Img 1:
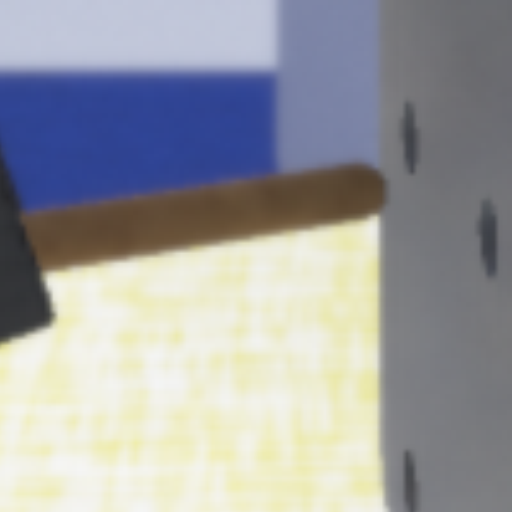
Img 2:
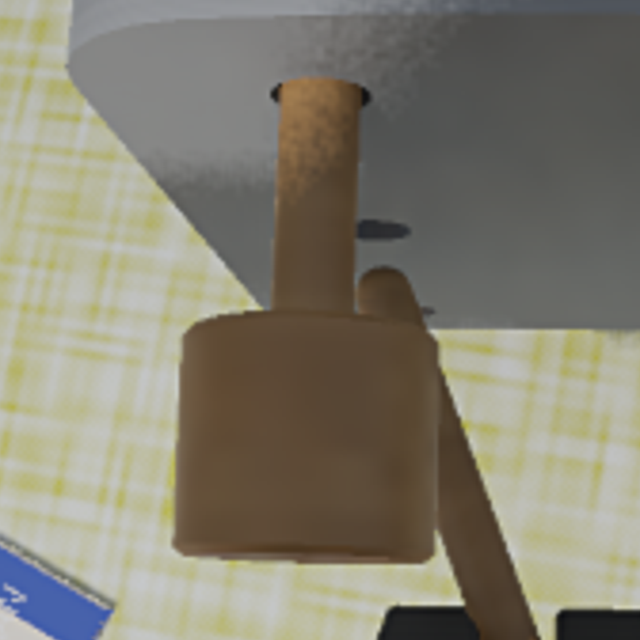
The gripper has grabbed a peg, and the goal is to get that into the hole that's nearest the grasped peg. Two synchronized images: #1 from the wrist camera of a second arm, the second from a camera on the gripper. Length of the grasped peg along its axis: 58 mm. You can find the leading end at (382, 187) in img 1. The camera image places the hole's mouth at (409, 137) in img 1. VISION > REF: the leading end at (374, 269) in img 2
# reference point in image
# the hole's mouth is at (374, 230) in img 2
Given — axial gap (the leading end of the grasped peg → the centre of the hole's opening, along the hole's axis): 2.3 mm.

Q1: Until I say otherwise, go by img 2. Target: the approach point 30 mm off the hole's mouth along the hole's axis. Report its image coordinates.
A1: (364, 581)
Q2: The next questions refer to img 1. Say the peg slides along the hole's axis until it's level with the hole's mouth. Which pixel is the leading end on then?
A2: (408, 186)
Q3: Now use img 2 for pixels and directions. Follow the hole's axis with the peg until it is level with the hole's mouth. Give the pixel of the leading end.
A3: (374, 244)
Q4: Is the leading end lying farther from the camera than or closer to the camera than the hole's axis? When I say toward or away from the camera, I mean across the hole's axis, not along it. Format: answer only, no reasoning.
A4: farther
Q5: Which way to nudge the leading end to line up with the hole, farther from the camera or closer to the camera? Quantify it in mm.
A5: 5 mm closer
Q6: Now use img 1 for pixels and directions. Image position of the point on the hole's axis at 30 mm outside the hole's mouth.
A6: (54, 152)
